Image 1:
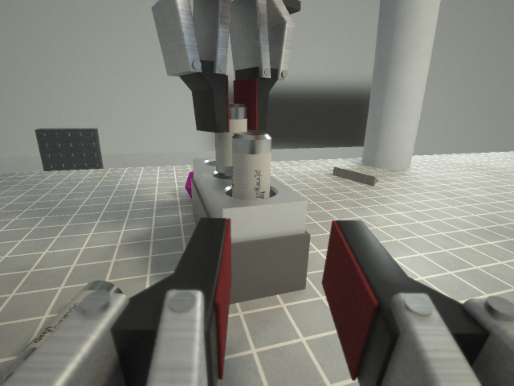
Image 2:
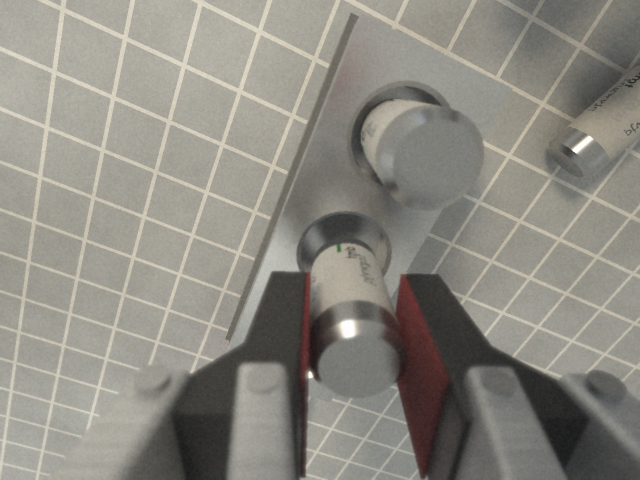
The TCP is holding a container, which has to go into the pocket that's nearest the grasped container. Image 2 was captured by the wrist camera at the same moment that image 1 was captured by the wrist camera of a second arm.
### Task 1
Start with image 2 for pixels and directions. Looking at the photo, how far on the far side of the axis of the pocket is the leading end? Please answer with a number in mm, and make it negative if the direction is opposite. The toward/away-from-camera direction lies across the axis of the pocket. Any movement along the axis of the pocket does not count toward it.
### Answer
2.7
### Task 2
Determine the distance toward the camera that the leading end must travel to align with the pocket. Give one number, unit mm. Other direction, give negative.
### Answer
2.7
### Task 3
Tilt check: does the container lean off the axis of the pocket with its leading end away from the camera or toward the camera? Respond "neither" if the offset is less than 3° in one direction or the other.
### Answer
neither
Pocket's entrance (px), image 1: (233, 173)
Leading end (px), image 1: (231, 172)
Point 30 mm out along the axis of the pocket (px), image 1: (233, 128)
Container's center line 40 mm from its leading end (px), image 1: (231, 111)
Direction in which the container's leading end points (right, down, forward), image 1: [-0.02, 0.95, 0.31]
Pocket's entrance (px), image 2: (344, 256)
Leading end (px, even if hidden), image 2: (344, 264)
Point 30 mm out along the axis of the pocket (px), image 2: (352, 312)
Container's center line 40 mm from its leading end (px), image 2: (356, 351)
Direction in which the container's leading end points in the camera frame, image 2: [-0.01, -0.40, 0.92]
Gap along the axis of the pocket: 0.1 mm
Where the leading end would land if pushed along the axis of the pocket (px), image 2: (344, 264)
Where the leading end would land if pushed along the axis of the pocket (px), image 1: (231, 173)
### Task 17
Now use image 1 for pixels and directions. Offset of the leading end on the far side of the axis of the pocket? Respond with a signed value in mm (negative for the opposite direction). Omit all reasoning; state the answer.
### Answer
2.1
